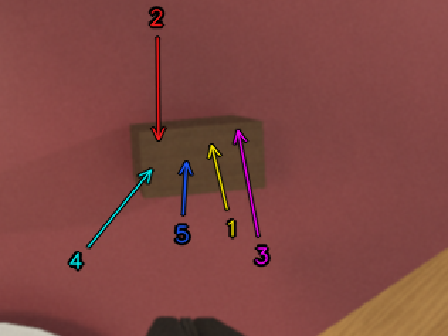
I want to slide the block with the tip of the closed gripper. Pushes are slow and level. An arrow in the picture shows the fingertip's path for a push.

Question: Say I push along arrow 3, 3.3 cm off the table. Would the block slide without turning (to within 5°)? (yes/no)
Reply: no
